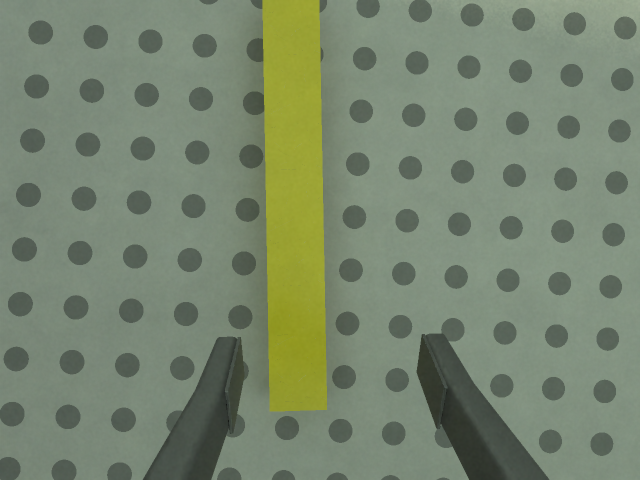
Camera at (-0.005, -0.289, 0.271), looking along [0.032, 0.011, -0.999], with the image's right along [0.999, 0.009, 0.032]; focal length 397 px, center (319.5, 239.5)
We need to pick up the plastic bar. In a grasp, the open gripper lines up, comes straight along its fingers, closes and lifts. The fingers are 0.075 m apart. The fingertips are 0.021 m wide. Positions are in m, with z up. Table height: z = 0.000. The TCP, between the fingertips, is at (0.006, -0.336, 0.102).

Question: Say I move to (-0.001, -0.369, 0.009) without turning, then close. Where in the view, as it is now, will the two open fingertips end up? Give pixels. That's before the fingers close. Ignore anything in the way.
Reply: (253, 366) and (367, 364)

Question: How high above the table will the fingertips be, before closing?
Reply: 0.009 m

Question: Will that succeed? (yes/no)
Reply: yes
